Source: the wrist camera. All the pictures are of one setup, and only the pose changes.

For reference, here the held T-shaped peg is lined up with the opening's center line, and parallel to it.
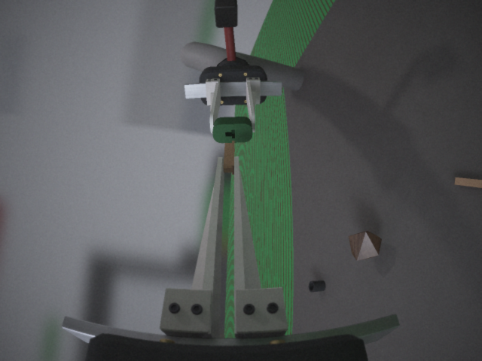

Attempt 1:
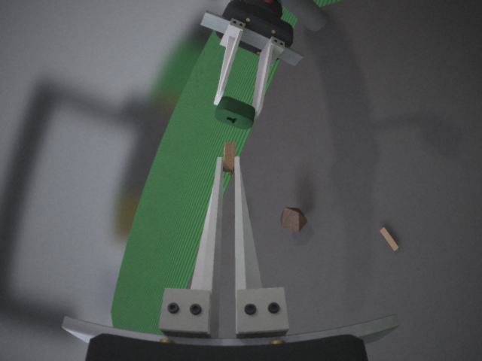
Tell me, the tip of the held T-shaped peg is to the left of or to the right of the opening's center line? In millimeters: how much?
Right, 3 mm
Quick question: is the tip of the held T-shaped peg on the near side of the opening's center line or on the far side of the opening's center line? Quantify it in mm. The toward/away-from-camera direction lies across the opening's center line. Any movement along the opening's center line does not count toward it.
Near side, 4 mm
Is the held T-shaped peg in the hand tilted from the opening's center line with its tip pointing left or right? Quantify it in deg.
Left, 5°
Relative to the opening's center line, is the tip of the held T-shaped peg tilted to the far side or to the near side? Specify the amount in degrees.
Far side, 30°
